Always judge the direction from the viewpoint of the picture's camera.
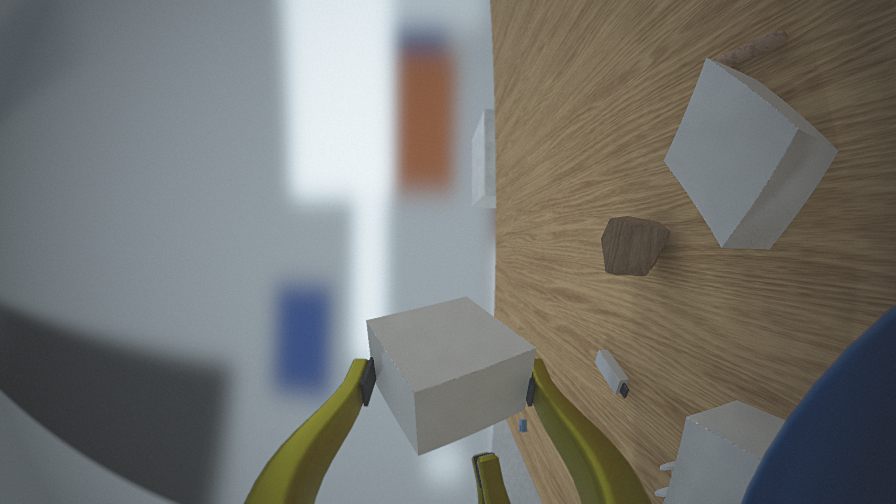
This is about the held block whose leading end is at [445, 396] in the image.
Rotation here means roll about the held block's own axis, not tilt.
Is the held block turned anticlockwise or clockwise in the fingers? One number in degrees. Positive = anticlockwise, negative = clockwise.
29
